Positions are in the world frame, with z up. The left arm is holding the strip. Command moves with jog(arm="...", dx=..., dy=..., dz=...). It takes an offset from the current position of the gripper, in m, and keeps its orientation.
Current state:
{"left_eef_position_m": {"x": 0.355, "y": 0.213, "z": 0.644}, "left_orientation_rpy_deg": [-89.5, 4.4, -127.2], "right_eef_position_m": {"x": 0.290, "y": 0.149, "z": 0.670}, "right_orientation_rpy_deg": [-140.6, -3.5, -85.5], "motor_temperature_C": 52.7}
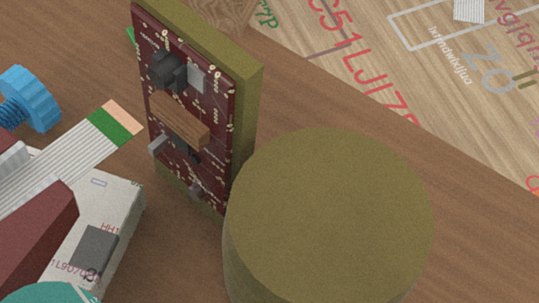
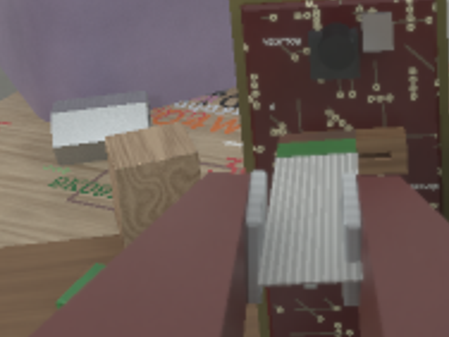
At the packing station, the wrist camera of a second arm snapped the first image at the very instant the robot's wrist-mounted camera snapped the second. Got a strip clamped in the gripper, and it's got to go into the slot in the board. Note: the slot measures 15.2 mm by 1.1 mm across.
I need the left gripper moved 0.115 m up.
jog(arm="left", dx=0.000, dy=0.000, dz=0.115)
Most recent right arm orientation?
[-140.6, -3.5, -85.5]
